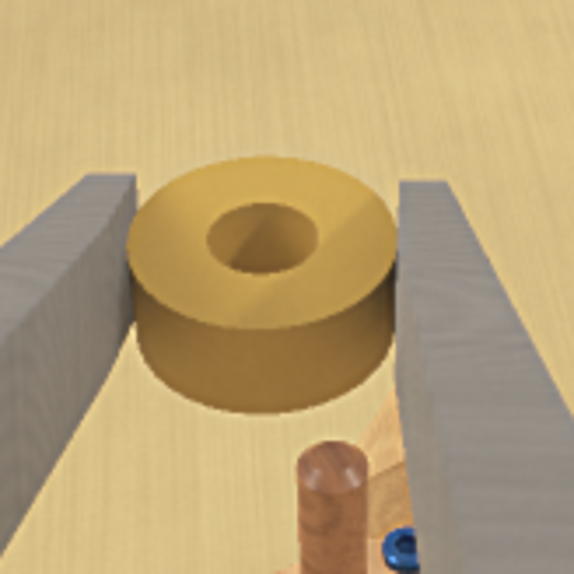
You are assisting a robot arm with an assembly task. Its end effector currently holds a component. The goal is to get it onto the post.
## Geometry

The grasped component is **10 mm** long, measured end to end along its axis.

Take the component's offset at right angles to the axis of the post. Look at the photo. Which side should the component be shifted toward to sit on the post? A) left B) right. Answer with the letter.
B
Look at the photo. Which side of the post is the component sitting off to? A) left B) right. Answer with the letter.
A
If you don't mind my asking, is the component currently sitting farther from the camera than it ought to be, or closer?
farther
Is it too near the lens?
No
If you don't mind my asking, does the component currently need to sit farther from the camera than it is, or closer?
closer
